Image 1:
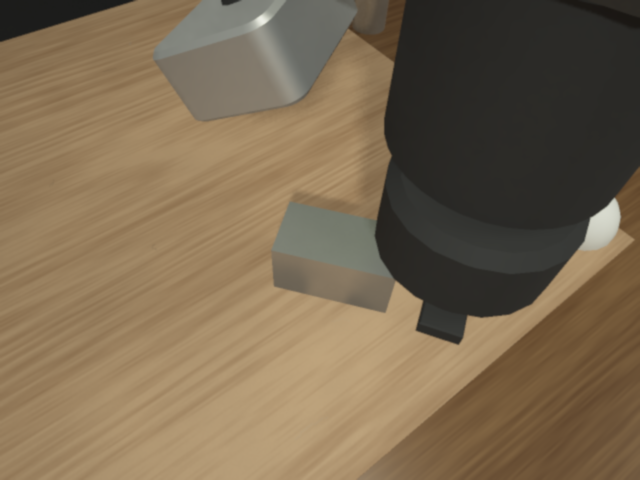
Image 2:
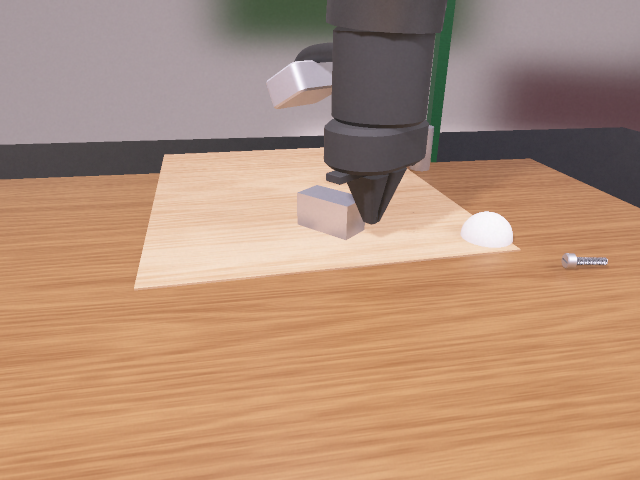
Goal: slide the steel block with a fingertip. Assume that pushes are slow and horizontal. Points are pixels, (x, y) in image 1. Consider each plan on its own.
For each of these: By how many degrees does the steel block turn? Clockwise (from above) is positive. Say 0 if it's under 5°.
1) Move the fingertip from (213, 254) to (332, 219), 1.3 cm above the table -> 34
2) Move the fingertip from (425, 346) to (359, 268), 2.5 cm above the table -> -17
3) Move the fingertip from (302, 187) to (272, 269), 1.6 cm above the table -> -56
